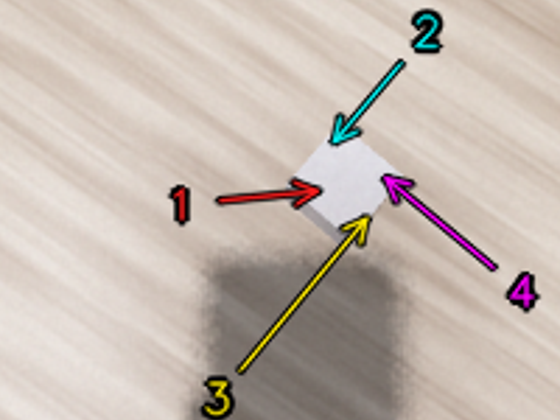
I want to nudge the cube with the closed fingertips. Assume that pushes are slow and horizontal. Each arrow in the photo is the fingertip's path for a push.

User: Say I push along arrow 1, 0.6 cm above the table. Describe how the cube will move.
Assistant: It slides along with almost no turn.
